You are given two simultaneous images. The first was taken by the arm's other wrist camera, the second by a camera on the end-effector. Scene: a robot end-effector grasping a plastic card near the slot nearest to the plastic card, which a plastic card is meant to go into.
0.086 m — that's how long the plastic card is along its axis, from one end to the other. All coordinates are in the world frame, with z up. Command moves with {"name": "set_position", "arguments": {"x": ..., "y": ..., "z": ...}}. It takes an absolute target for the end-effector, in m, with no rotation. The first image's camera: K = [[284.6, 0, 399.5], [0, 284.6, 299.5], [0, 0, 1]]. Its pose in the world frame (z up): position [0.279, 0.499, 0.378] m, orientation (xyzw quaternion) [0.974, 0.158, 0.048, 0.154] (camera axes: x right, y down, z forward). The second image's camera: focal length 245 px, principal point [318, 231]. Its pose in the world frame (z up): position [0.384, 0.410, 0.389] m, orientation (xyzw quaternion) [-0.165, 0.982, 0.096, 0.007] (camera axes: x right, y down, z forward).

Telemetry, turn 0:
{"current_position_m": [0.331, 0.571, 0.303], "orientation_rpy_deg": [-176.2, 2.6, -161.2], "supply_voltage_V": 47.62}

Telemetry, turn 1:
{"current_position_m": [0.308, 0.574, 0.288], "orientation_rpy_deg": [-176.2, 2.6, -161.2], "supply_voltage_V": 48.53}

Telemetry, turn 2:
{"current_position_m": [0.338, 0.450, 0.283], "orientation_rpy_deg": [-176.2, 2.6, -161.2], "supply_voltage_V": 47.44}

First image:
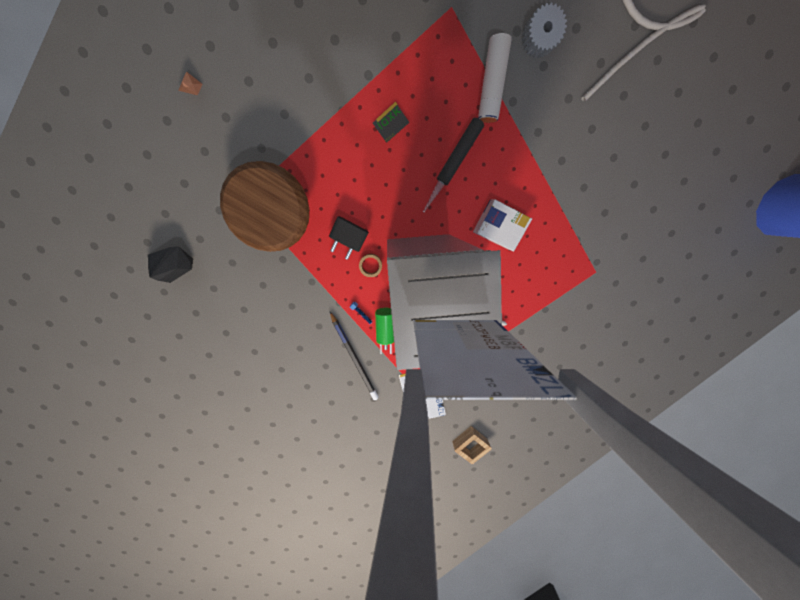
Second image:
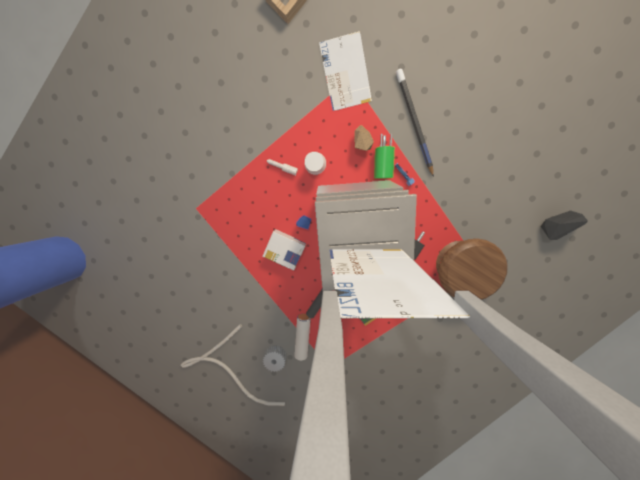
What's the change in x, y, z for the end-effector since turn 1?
[0.030, -0.124, -0.005]
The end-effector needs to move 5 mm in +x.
{"name": "set_position", "arguments": {"x": 0.343, "y": 0.450, "z": 0.283}}
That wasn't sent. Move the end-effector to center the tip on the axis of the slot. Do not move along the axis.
{"name": "set_position", "arguments": {"x": 0.338, "y": 0.450, "z": 0.283}}
